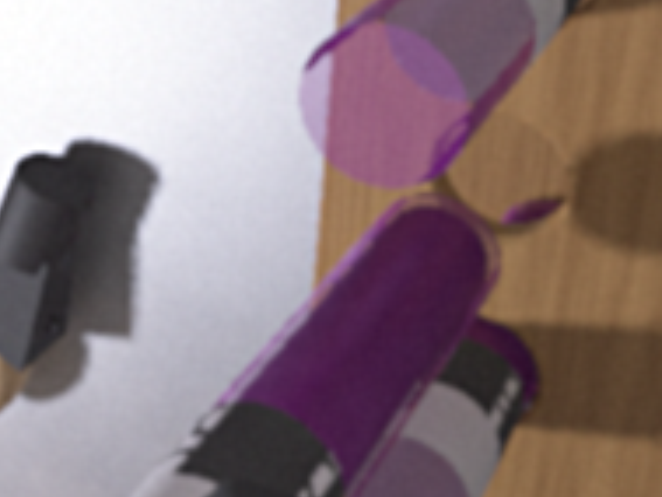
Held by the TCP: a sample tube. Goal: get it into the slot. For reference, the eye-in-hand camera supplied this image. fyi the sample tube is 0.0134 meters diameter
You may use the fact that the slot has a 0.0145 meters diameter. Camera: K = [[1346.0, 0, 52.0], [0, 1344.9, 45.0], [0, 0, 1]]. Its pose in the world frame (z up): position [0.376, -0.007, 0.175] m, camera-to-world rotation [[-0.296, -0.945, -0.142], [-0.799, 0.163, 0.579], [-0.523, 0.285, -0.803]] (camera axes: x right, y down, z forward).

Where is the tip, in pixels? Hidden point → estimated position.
(439, 247)
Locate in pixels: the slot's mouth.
(499, 178)
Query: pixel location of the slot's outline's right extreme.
(566, 193)
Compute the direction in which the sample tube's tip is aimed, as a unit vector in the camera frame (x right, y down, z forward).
[0.55, -0.31, 0.78]
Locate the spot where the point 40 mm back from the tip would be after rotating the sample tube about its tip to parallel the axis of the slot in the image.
(296, 446)
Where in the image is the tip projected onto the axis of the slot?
(467, 224)
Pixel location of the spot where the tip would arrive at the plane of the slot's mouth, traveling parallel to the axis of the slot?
(473, 201)
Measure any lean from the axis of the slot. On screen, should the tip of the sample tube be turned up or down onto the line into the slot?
down
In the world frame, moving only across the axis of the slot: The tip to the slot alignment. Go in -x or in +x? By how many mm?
+x, 2 mm
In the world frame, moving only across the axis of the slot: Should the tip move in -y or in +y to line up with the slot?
-y
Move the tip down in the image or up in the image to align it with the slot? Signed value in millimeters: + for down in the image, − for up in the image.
-3
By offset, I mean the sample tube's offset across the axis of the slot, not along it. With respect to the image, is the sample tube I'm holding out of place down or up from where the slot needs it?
down
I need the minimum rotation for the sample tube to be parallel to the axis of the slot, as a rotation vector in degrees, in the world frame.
[2, 1, 0]
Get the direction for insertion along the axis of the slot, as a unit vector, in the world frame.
[0.00, 0.00, -1.00]
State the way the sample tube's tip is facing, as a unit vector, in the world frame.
[0.02, -0.04, -1.00]
